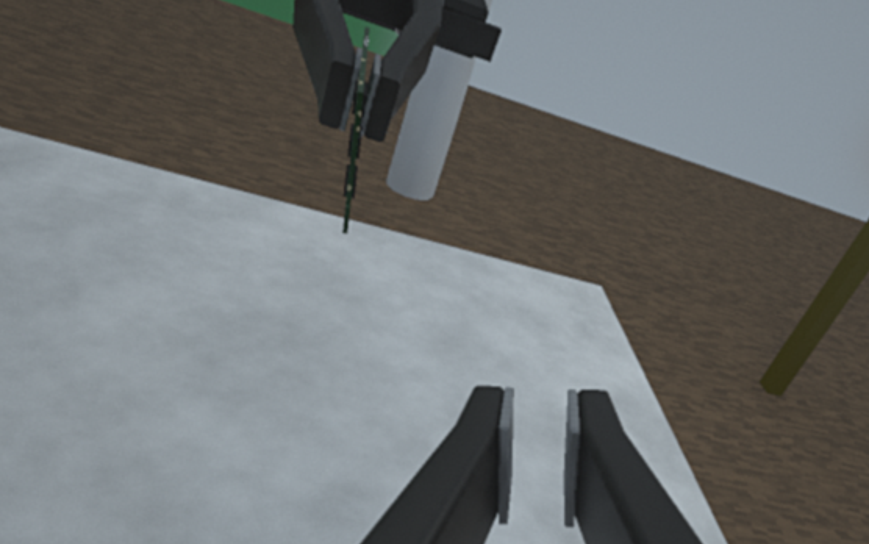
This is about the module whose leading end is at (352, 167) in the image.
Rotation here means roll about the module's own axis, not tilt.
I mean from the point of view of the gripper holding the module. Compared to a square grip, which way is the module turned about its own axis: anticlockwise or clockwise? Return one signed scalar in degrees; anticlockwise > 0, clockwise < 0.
-8
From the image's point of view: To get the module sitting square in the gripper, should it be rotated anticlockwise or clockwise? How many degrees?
Clockwise, 8 degrees
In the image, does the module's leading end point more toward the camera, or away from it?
Toward
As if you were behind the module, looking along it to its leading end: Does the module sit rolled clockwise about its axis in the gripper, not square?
Yes
